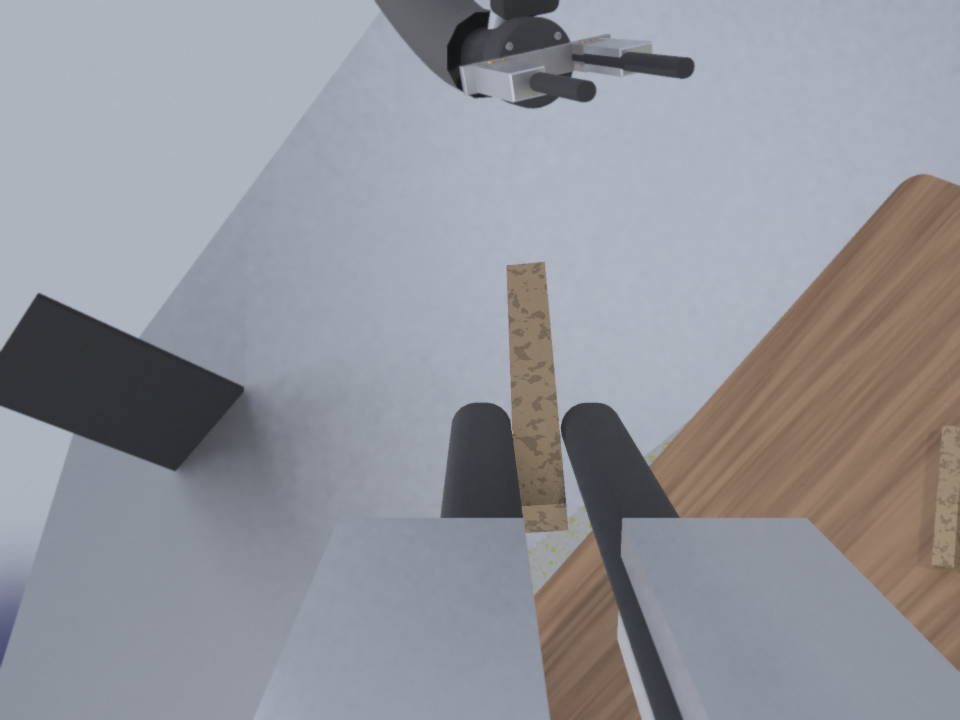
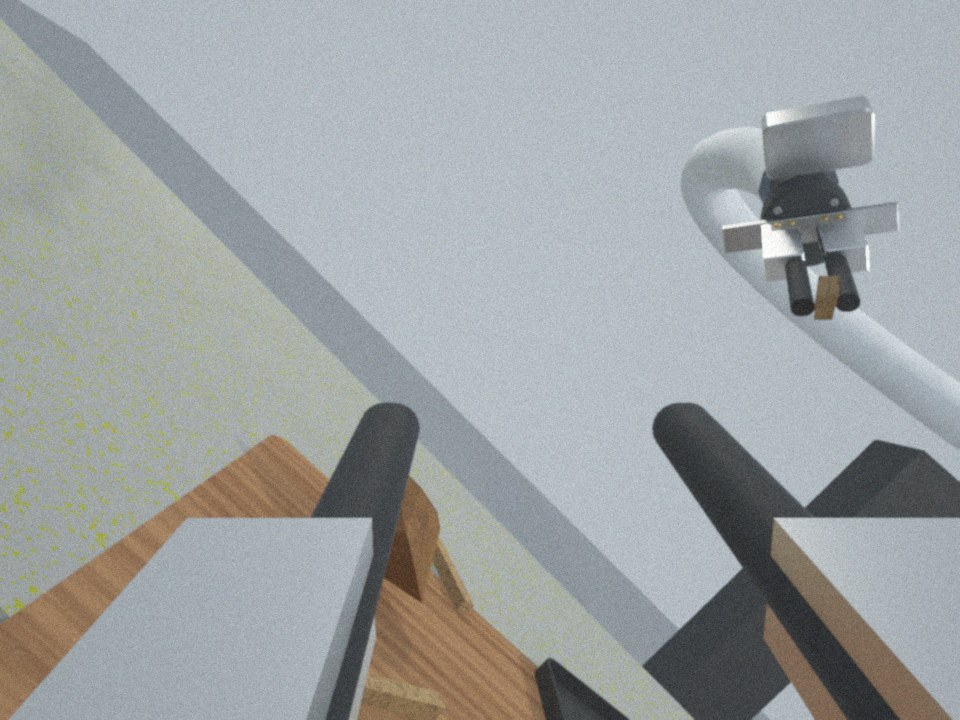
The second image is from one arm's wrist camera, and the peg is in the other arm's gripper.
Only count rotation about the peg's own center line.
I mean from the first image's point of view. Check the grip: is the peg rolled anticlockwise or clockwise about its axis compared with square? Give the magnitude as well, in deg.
Anticlockwise, 7°
